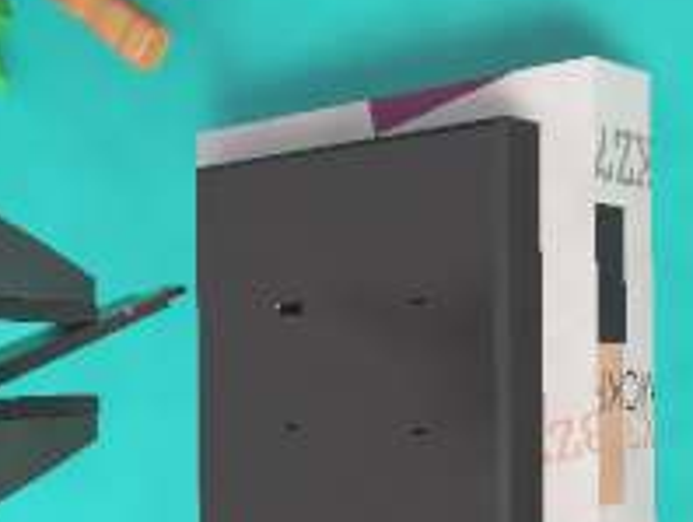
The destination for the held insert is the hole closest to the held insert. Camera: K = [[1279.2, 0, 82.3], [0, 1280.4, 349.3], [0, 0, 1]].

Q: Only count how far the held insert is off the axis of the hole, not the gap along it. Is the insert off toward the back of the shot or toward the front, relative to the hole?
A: Toward the back
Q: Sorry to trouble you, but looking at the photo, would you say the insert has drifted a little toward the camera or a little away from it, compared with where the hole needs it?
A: away
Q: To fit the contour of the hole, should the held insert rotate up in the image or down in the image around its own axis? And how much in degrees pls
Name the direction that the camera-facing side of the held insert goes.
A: Can't tell exactly from this view: probably between 24° up and 15° down. A closer look or another angle would help.
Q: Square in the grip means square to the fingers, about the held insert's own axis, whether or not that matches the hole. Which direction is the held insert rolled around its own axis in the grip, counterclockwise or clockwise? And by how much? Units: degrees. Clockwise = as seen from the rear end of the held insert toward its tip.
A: Hard to tell from this view: probably between 7° clockwise and 32° counterclockwise. I'd look again from closer, or from another side.
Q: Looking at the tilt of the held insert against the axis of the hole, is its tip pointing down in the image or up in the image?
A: up
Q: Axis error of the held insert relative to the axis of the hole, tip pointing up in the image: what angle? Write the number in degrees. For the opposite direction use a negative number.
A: 14
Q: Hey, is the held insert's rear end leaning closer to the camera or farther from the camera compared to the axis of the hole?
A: closer
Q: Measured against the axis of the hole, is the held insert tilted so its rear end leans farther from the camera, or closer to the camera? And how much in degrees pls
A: closer, 13°
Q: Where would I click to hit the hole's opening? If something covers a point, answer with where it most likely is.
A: [290, 308]
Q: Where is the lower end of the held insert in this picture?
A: [175, 289]
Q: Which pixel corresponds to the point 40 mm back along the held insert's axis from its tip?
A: [15, 358]
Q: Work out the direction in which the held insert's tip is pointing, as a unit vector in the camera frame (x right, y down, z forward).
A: [0.57, -0.26, 0.78]
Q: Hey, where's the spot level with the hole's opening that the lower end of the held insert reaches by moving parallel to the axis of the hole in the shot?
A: [264, 294]
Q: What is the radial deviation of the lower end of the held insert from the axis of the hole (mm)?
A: 6.0 mm
